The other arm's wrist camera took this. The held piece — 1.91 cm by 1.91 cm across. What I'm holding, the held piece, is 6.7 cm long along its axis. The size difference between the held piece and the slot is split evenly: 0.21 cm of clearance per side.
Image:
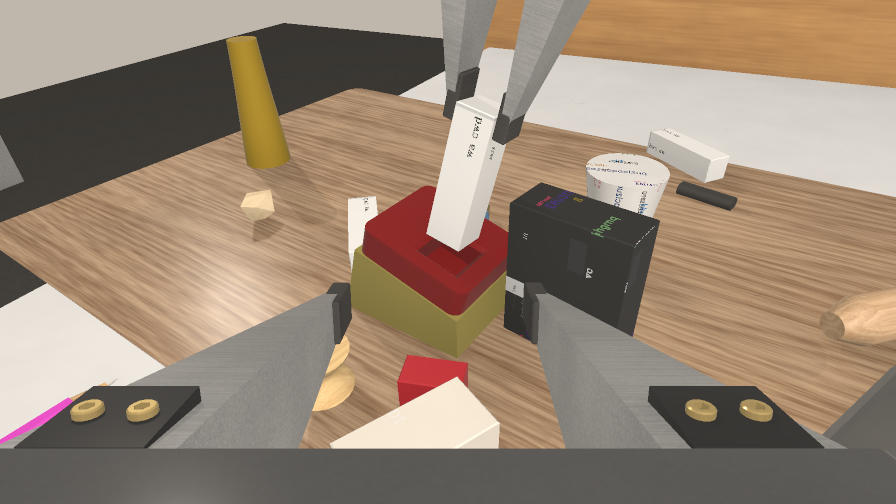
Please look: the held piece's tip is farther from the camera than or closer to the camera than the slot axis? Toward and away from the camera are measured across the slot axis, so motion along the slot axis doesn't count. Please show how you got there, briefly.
Tip at (452, 236), slot at (450, 249)
Gap along the axis ≈ 3.4 mm
Pushed straight in, it lands at (451, 241)
Its miss has a component of 7.5 px farther from the camera
Scale that way ≈ 1.34 px/mm
Offset = 7.5 / 1.34 = 5.6 mm
Answer: Farther

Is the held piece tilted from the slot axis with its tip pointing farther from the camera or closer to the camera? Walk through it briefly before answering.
Tip at (452, 236)
50 mm back along its center line: (477, 143)
If it were straight, that would be at (477, 151)
The difference has a component of 9.4 px farther from the camera
At about 1.19 px/mm, that's 9.4 / 1.19 = 7.9 mm
Its rear end leans asin(7.9 / 50) = 9° that way, so its tip points closer to the camera
Answer: Closer

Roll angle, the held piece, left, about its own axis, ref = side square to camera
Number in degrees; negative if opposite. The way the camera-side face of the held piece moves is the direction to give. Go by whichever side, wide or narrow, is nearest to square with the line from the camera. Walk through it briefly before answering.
Across its tip, its midline runs from (437, 228) to (467, 244)
Square to the camera, that would run from (434, 231) to (470, 241)
So it's rolled about 26° left
Answer: 26

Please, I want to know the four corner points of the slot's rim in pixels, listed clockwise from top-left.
(418, 247), (445, 226), (482, 250), (456, 273)

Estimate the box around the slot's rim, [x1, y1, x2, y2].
[418, 226, 482, 273]

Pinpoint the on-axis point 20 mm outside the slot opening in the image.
(459, 218)

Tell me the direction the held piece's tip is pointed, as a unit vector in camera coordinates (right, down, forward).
[-0.21, 0.81, 0.55]
